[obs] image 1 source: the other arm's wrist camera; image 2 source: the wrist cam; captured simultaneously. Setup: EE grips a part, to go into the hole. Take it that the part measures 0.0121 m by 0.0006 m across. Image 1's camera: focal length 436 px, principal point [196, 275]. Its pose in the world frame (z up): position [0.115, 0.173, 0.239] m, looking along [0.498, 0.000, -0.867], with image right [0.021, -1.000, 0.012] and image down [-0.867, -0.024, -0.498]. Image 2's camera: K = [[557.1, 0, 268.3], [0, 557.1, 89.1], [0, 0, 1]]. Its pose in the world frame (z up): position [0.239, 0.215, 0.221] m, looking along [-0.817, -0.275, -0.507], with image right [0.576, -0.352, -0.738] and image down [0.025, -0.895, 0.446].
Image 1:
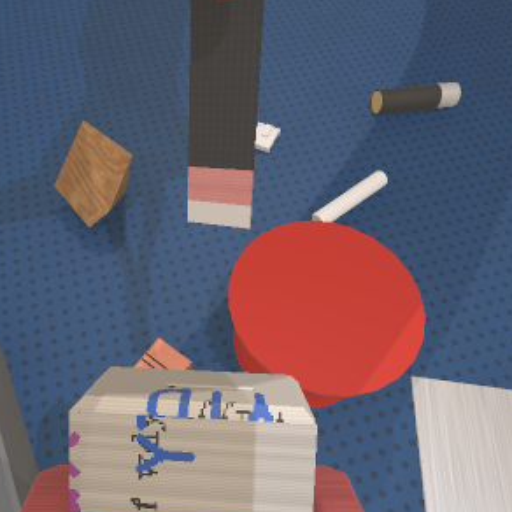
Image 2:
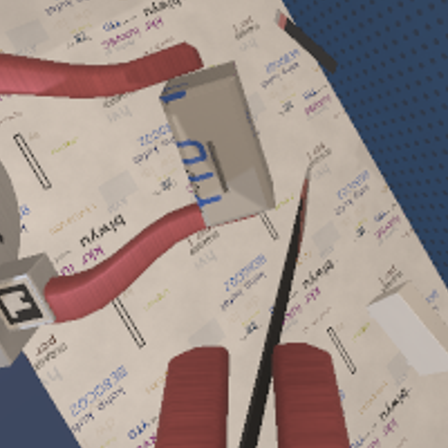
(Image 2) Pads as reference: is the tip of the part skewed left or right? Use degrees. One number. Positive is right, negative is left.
13
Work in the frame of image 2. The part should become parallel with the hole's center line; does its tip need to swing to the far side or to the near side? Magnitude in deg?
Far side, 4°
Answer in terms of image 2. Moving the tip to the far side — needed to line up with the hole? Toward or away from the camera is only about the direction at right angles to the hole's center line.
Yes
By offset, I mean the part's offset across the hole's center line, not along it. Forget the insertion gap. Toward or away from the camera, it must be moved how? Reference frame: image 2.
Away from the camera
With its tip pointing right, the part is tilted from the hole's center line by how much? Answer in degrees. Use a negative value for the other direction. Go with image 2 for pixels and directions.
13
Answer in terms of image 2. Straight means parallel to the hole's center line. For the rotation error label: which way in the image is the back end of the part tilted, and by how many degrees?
Left, 13°
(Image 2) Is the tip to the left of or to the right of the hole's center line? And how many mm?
Right, 17.0 mm
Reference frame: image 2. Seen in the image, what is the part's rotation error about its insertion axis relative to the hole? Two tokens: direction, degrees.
clockwise 20
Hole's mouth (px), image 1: [209, 387]
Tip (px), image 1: [218, 224]
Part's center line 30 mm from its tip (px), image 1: [224, 40]
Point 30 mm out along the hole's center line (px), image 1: [215, 181]
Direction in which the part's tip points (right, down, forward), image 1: [-0.02, 0.94, 0.33]
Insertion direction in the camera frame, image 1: [-0.02, 1.00, 0.09]
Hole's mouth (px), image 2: [217, 167]
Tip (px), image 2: [306, 197]
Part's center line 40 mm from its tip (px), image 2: [262, 387]
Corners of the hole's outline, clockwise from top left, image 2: [206, 142], [211, 141], [229, 191], [224, 193]
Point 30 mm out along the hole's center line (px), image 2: [210, 241]
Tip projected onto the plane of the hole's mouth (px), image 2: [294, 145]
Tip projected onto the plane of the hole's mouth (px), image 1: [214, 355]
